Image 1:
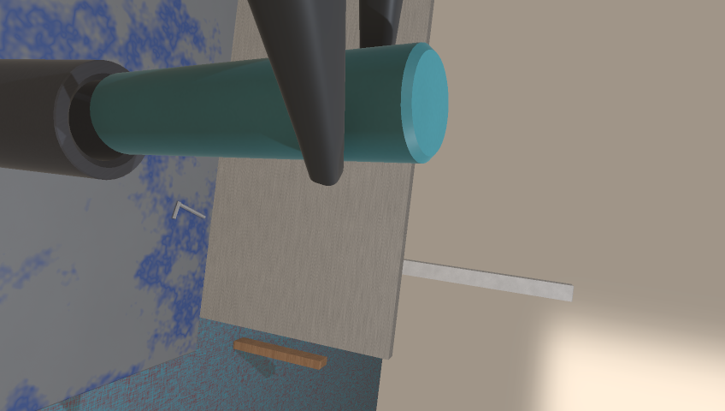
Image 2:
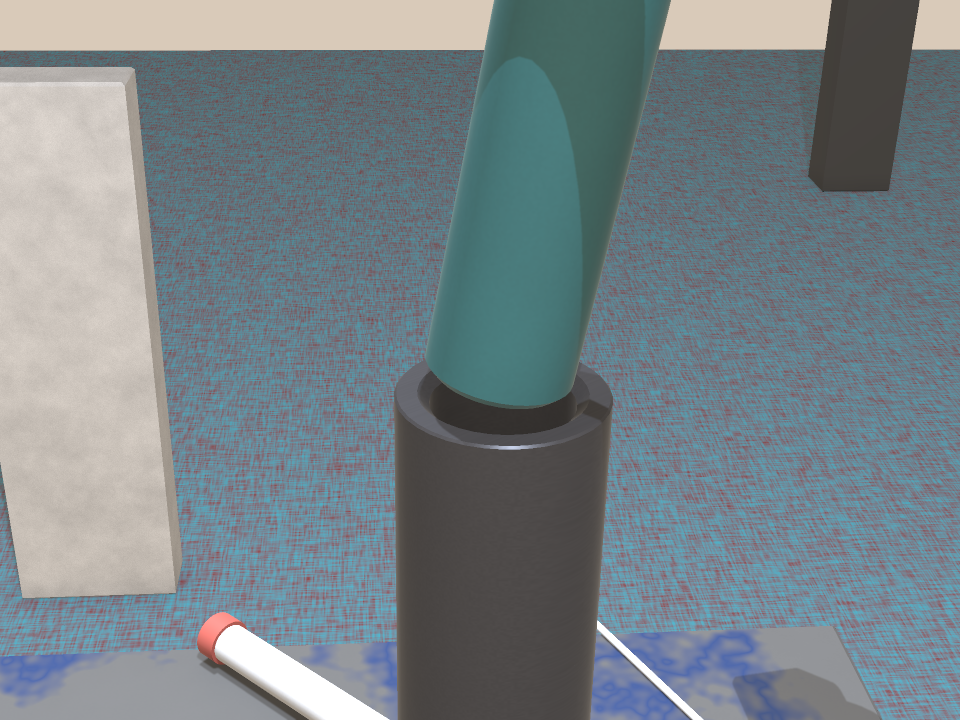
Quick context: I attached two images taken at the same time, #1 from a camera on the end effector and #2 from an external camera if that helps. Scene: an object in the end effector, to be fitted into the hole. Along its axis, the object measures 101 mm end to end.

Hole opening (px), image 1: (109, 121)
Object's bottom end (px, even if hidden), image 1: (125, 114)
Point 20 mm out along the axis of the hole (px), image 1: (160, 124)
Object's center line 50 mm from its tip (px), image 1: (246, 110)
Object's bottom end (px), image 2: (497, 375)
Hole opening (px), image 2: (503, 392)
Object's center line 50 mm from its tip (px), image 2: (563, 83)
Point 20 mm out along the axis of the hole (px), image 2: (506, 283)
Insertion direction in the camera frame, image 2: [-0.02, 0.90, 0.44]
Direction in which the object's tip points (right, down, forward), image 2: [-0.19, 0.87, 0.45]
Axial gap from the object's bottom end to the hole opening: 5 mm
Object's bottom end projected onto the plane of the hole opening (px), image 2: (497, 400)
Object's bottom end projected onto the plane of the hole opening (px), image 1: (114, 113)
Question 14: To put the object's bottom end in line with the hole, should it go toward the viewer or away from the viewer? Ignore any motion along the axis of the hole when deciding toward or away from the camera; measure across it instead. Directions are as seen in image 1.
Toward
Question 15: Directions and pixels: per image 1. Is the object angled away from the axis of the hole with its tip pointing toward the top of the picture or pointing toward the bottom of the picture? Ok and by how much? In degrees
Down, 3.1 deg
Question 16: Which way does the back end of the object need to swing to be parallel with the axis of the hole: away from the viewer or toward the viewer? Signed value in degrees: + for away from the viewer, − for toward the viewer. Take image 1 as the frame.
9.3
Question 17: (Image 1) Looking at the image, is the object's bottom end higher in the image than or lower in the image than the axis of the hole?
Higher
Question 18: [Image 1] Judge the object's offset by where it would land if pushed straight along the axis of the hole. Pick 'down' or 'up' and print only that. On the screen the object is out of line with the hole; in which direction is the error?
up
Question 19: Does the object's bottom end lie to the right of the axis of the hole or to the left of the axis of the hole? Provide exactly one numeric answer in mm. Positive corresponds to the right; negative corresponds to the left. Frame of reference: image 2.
-1
